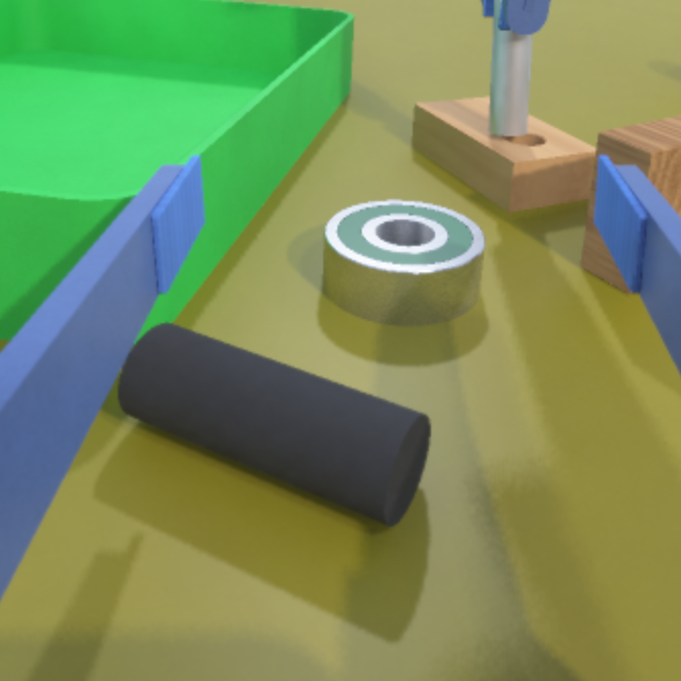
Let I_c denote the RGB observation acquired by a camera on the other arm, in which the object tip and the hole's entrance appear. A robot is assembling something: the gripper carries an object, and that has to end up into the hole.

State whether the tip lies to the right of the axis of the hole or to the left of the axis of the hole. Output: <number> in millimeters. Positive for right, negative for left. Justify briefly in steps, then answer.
Tip at (507, 131), hole at (524, 138)
Gap along the axis ≈ 2.0 mm
Pushed straight in, it lands at (507, 137)
Its miss has a component of 17.8 px left
Scale that way ≈ 3.05 px/mm
Offset = 17.8 / 3.05 = 5.8 mm
Final answer: -5.8
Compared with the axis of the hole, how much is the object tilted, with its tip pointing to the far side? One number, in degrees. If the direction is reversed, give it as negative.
-5
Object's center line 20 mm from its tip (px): (510, 71)
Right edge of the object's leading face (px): (527, 132)
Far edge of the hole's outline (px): (525, 132)
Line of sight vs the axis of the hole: 72°
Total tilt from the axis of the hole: 6°
